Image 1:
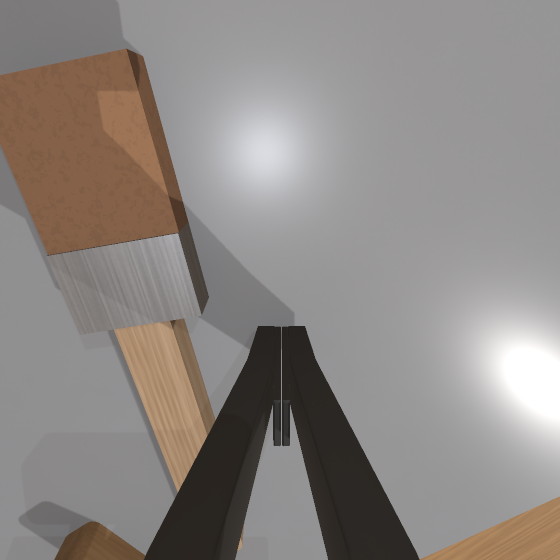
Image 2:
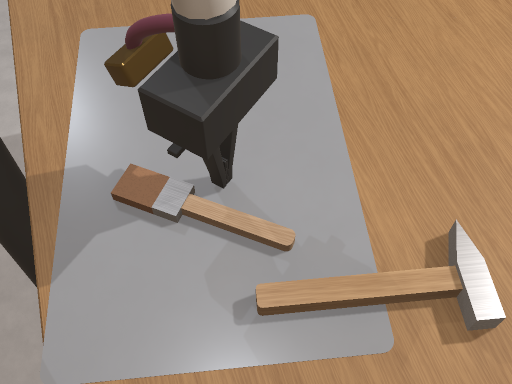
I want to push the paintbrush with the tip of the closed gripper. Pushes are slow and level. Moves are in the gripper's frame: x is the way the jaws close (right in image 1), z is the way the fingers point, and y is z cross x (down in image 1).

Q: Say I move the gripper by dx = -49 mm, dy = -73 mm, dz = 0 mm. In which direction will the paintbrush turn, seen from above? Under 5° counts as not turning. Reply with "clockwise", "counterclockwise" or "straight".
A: counterclockwise

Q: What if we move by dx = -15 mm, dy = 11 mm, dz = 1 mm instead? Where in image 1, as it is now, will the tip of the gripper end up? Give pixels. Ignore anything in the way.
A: [238, 368]

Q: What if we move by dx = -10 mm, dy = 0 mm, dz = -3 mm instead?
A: [252, 349]

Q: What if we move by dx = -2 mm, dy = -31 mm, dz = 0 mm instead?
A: [274, 257]
